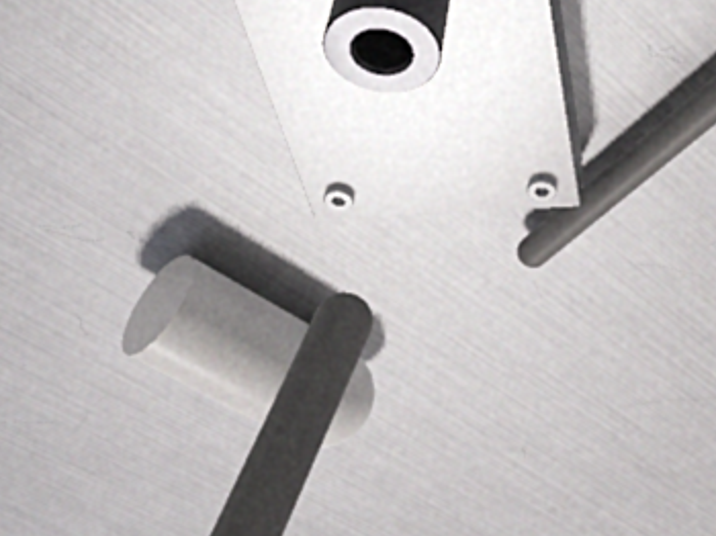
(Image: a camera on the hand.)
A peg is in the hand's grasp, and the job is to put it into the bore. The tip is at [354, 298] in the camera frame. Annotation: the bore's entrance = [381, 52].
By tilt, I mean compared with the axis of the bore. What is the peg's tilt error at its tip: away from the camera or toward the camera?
The tip is off by 4° toward the camera.
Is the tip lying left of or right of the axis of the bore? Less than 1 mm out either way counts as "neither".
Right
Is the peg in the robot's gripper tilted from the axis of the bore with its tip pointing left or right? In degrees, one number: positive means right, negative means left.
+11
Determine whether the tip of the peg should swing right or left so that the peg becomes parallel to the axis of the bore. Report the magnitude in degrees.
Left, 11°
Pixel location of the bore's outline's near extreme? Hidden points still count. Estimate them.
[385, 32]
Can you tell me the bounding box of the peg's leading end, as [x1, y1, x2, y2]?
[341, 290, 366, 306]
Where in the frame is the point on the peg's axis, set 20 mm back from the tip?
[275, 471]
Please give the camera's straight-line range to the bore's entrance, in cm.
16.2 cm
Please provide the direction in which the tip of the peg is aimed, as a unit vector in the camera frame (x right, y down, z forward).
[0.22, -0.69, 0.69]
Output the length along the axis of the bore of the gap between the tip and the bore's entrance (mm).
37.3 mm
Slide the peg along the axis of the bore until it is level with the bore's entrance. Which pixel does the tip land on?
[401, 55]
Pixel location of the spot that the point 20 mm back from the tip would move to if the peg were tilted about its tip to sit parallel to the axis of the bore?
[319, 474]
